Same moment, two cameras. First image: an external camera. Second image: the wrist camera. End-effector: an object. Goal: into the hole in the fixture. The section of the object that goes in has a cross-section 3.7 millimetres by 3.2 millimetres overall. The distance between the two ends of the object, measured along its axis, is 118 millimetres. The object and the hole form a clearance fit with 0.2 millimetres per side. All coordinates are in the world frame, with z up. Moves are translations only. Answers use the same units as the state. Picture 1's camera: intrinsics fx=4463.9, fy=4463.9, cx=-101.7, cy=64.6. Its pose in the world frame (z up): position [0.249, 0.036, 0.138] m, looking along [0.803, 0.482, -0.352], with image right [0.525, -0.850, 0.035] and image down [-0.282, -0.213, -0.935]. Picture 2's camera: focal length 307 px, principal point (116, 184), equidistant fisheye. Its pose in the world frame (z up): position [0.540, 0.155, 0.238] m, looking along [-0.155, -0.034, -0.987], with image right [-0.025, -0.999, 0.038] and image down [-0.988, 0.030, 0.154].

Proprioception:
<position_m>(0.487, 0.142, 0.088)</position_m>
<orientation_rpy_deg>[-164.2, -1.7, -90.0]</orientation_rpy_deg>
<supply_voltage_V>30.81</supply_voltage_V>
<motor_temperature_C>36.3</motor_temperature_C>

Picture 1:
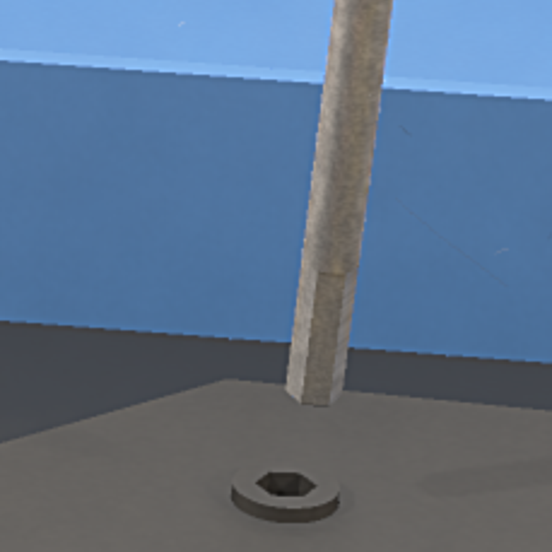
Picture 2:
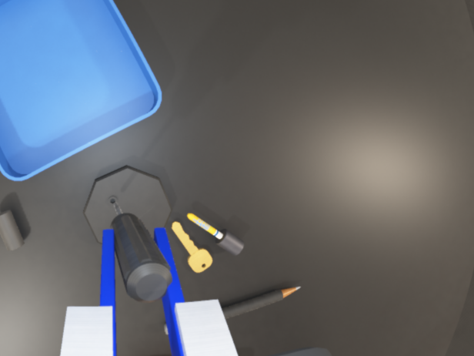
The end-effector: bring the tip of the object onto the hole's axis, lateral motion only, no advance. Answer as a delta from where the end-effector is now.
(0.001, 0.002, 0.000)
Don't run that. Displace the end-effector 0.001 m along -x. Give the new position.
(0.486, 0.142, 0.088)
